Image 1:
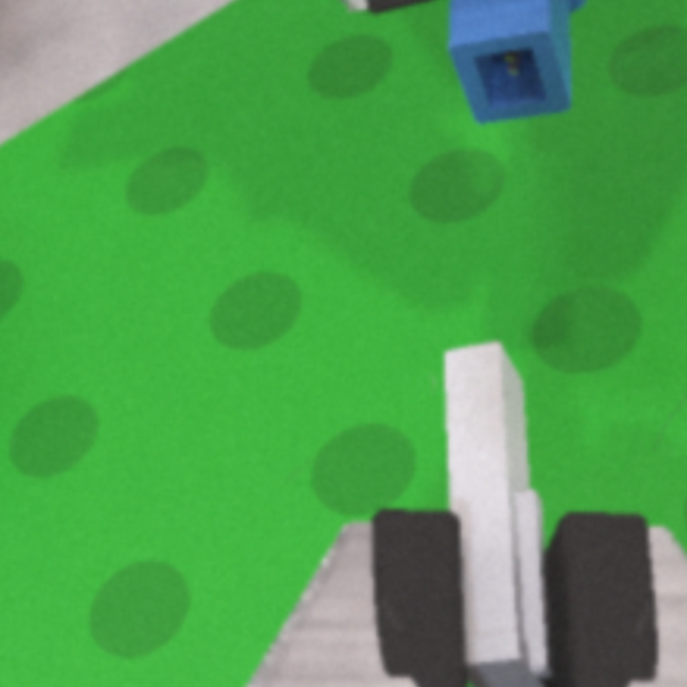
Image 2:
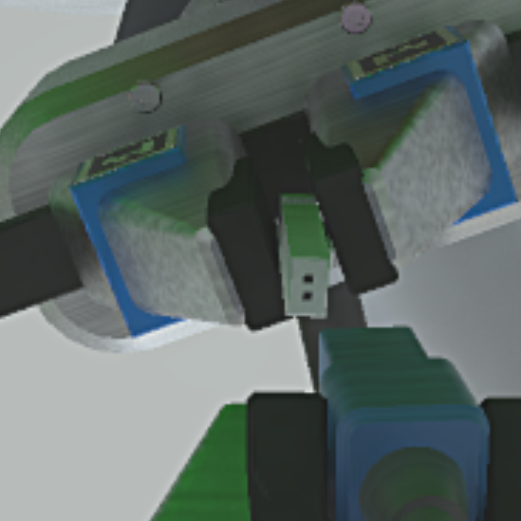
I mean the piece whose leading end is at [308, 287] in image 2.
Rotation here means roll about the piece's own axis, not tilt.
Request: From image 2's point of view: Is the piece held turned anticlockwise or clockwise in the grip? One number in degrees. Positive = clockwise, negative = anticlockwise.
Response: 23
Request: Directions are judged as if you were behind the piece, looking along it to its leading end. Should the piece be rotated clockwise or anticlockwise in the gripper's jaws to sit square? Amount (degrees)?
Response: Clockwise, 23°
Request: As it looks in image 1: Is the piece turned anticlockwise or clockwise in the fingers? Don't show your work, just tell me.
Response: Anticlockwise
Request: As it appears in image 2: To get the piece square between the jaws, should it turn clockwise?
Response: No
